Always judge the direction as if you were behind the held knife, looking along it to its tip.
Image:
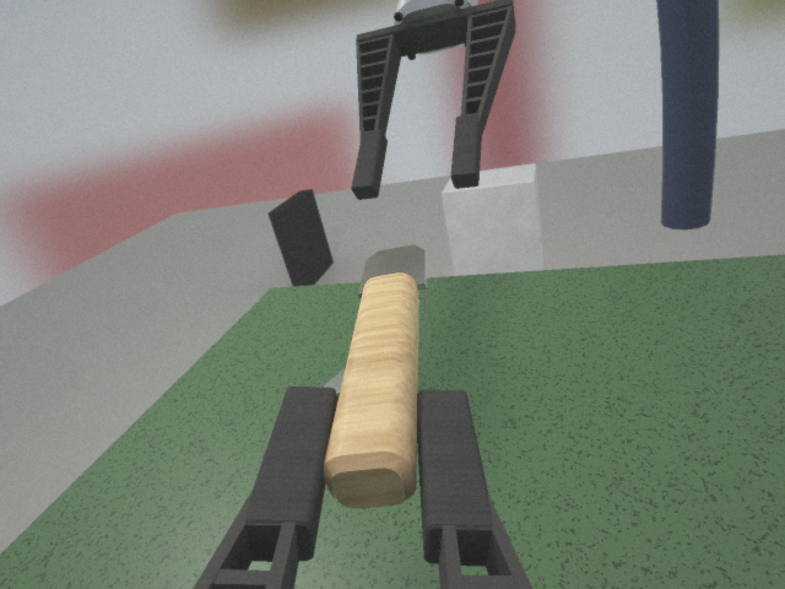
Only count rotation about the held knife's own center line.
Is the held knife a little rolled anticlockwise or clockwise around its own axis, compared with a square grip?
anticlockwise
